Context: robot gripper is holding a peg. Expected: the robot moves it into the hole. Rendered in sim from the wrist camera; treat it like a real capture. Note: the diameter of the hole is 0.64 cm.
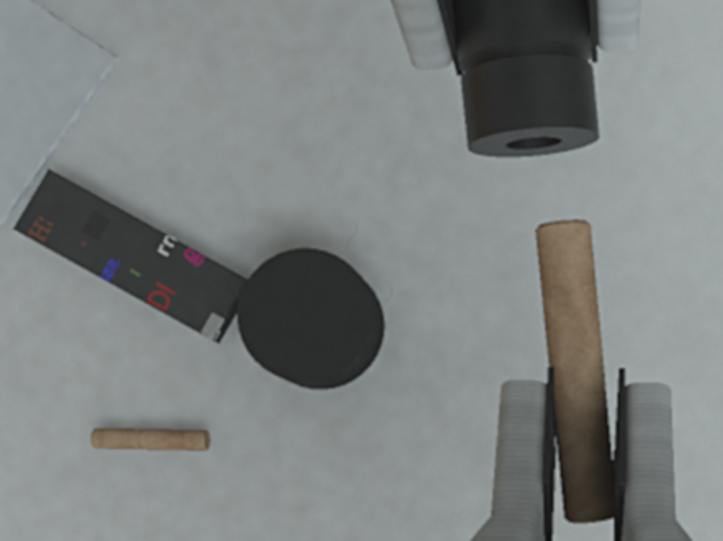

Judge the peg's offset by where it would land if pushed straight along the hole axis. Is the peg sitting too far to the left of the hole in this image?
No
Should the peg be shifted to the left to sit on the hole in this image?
Yes
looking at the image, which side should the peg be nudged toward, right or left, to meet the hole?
left
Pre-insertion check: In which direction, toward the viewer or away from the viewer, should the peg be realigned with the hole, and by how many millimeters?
Away from the viewer, 7.1 mm
